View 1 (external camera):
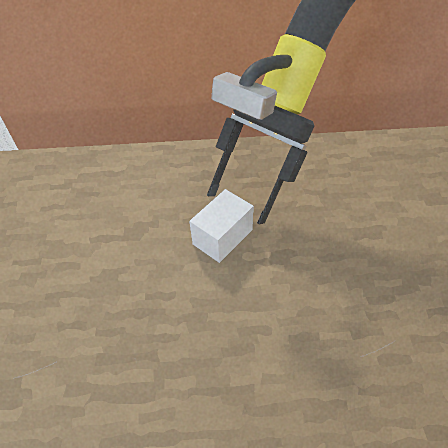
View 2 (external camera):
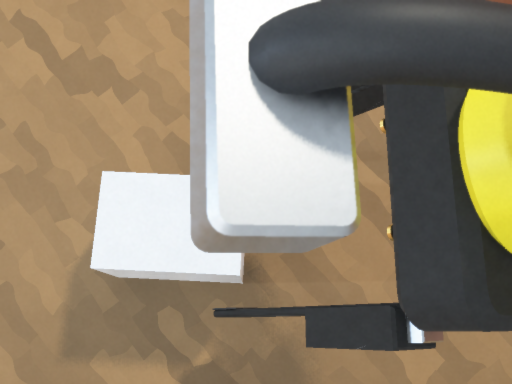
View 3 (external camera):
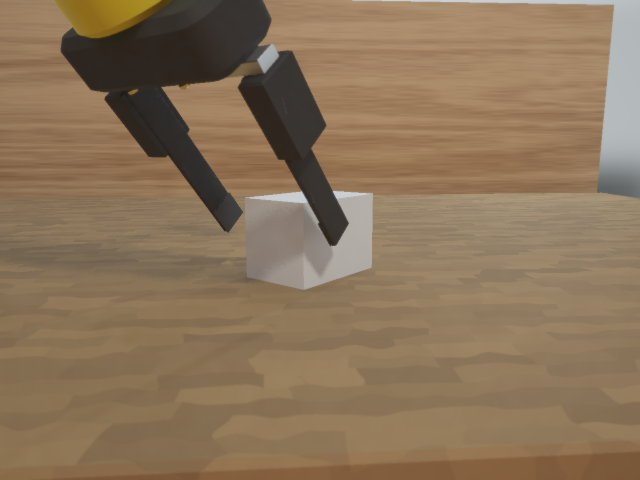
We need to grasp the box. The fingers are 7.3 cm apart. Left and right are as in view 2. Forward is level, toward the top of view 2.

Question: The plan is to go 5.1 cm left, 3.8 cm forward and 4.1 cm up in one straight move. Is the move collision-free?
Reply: No
